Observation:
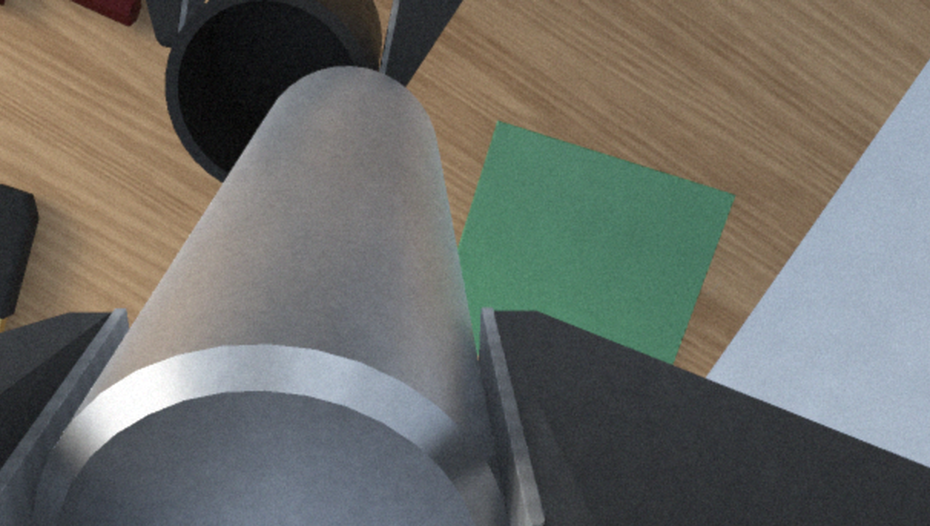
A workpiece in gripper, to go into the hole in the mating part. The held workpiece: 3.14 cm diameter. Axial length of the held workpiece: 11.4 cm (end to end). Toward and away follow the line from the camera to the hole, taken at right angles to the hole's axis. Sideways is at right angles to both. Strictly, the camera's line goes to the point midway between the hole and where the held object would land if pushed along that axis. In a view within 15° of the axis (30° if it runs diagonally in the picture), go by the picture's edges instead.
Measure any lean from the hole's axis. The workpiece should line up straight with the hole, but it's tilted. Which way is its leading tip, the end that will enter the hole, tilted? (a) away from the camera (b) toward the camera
a
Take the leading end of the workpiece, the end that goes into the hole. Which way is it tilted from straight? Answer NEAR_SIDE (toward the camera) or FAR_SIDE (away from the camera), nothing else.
FAR_SIDE
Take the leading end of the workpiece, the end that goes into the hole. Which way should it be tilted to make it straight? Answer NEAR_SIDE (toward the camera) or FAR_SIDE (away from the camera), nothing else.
NEAR_SIDE
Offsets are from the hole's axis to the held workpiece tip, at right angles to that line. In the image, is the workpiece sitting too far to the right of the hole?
Yes
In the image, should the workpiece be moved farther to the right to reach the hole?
No
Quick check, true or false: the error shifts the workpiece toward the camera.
False
